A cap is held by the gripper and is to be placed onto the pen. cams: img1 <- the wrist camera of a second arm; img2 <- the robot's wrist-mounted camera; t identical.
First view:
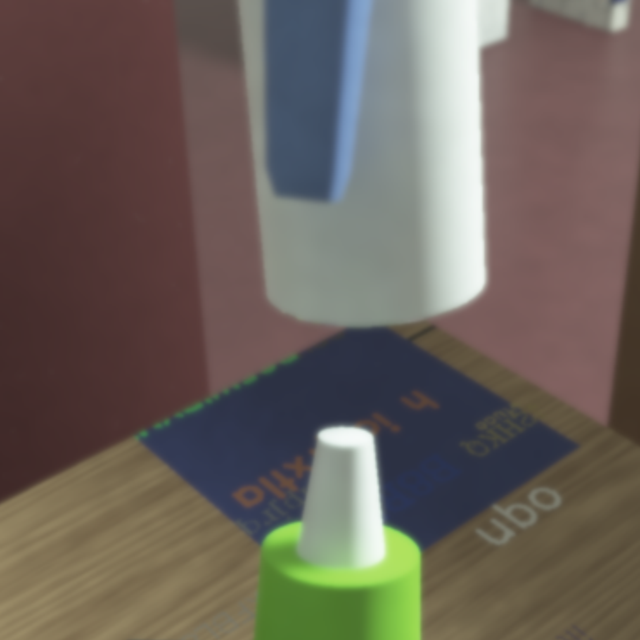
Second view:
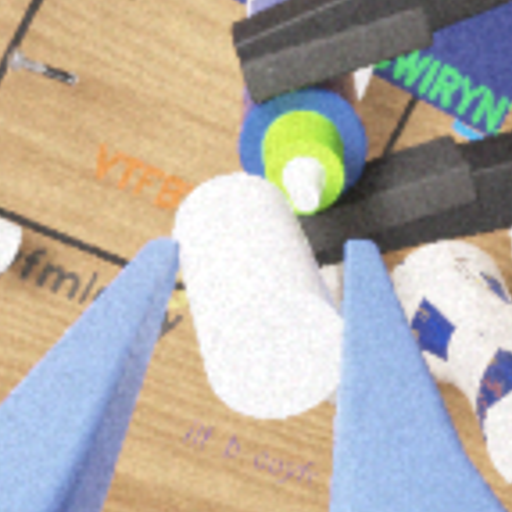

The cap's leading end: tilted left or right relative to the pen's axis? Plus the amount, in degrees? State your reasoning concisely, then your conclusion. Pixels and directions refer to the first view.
Leading end at (374, 286)
10 mm back along its center line: (367, 164)
If it were straight, that would be at (381, 160)
The difference has a component of 13.7 px left
At about 13.0 px/mm, that's 13.7 / 13.0 = 1.1 mm
Its rear end leans asin(1.1 / 10) = 6° that way, so its leading end points right
Answer: 6° right
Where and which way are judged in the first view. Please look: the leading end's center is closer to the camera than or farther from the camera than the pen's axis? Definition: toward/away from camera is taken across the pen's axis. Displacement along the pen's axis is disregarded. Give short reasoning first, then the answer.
The first view: leading end at (374, 286), pen at (345, 436)
The second view: leading end at (235, 229), pen at (305, 198)
Let g be the gap along the axis, d the offset away from the first view's camera, and s the offset to the right in the first view
s ≈ 1.7 mm
In the first view it looks 11.9 mm out along the axis: 0.95 g + 0.33 d = 11.9
In the second view it looks -10.2 mm across the axis (right is positive): -0.97 d - 0.23 s = -10.2
Solving: g = 9.0 mm, d = 10.1 mm
Answer: Farther
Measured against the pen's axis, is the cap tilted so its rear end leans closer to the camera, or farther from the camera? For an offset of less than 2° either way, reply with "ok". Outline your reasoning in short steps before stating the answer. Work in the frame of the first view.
If it were straight, the cap would be seen about 78° from end-on
It's seen about 70° from end-on
Its rear end leans 78 - 70 = 8° closer to the camera, so its leading end points farther from the camera
Answer: Closer
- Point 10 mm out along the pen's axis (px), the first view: (351, 302)
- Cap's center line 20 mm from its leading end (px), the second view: (257, 295)
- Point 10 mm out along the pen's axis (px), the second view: (307, 223)
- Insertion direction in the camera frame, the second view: [-0.07, -0.34, 0.94]
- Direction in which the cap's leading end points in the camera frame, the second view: [-0.24, -0.39, 0.89]
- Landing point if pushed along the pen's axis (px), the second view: (236, 206)
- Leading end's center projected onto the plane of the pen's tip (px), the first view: (369, 396)
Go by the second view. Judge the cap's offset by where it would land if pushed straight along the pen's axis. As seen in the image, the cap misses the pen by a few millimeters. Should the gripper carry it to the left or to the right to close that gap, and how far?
To the right, 10.1 mm
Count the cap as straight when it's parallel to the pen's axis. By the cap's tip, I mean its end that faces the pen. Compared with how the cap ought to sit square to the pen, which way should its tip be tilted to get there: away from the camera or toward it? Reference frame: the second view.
Away from the camera
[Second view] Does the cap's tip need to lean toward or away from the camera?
It needs to lean away from the camera.
